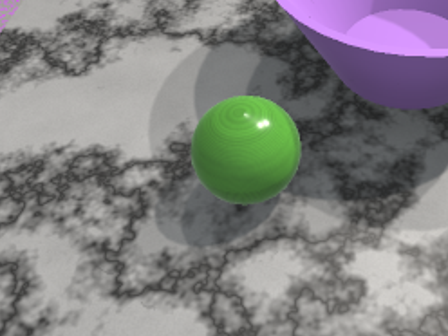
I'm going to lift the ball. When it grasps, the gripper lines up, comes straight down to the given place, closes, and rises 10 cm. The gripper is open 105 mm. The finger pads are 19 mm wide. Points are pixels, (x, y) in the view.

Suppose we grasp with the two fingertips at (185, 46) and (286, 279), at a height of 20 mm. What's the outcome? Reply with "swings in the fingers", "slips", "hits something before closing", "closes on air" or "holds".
holds
